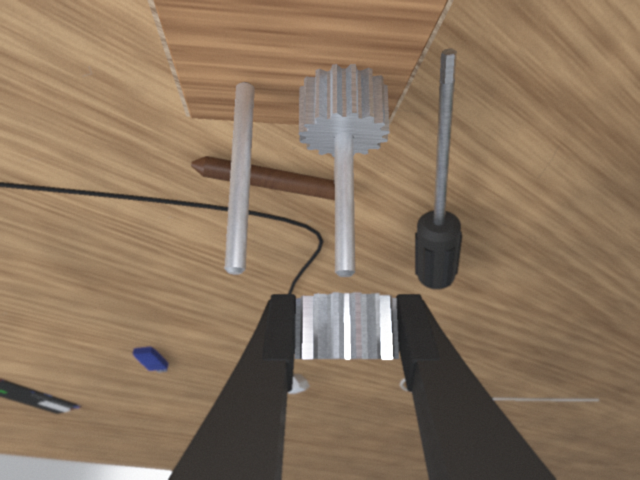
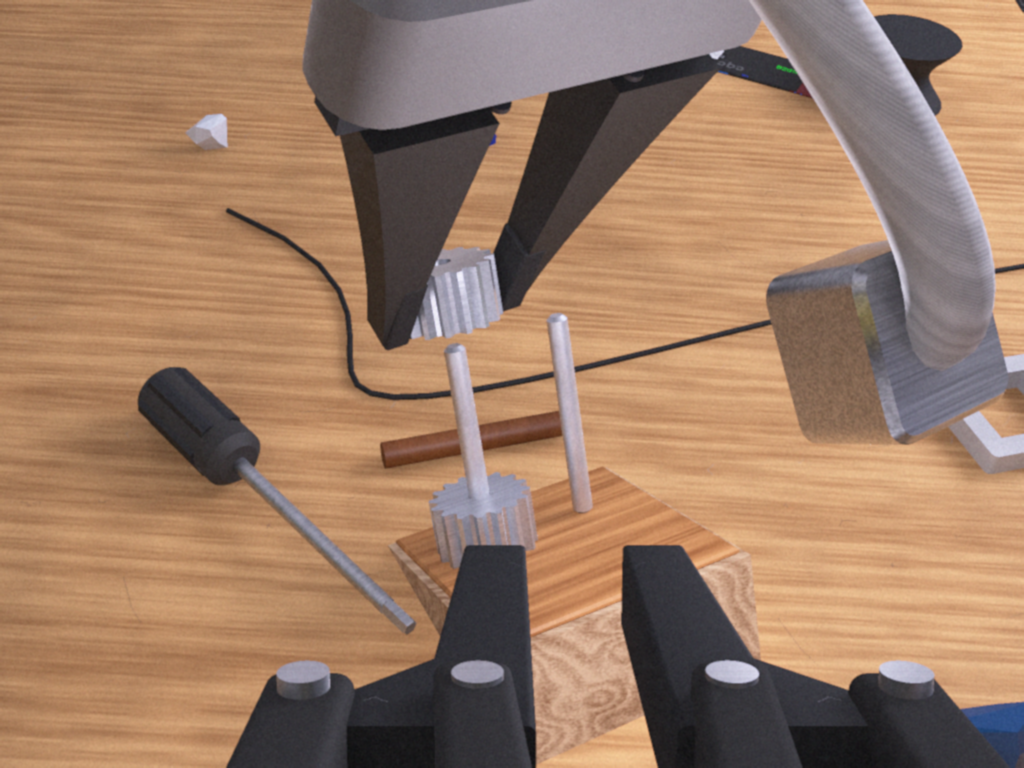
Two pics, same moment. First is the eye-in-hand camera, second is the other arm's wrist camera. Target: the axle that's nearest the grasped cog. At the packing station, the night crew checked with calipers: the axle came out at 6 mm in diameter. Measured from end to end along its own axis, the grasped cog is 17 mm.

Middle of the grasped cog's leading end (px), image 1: (345, 299)
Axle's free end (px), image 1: (345, 276)
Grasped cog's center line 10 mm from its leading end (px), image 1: (346, 334)
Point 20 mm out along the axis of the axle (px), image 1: (346, 345)
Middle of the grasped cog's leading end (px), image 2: (449, 321)
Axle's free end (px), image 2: (453, 345)
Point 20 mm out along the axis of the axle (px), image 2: (441, 275)
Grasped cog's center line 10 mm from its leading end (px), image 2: (443, 286)
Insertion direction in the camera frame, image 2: [0.15, 0.93, 0.34]
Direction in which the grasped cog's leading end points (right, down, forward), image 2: [0.15, 0.93, 0.34]
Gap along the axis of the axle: 7.0 mm
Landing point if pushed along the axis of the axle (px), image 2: (453, 345)
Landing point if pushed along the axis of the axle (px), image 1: (345, 276)
